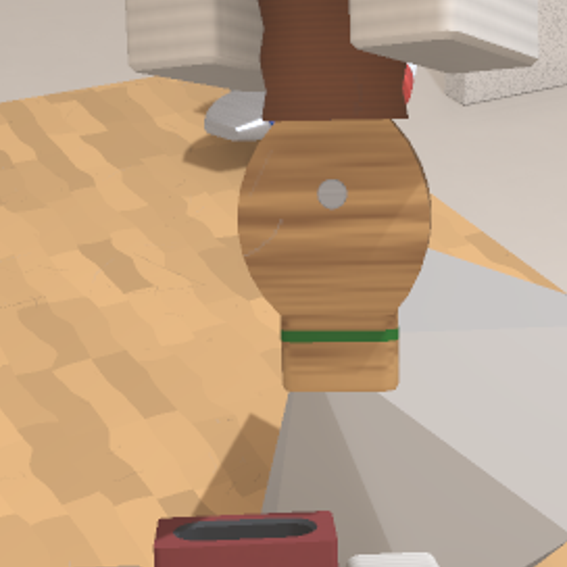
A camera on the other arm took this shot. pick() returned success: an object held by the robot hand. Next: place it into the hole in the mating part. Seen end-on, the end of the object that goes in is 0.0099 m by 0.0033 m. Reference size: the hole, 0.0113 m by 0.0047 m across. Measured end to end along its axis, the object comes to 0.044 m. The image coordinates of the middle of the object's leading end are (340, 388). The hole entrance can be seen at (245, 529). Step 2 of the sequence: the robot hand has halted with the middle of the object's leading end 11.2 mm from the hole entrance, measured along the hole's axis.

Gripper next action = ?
Twist the object 9° counterclockwise, as seen from its back end. Shift the object 8.4 mm left and 2.9 mm toward the camera. Then slide it straight in.
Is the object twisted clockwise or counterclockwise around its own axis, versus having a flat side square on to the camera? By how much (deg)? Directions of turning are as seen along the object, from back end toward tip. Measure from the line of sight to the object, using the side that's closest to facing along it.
5° clockwise
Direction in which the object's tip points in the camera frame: [0.02, 0.98, 0.21]
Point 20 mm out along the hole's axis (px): (236, 293)
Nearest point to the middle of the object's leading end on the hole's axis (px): (240, 399)
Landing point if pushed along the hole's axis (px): (343, 515)
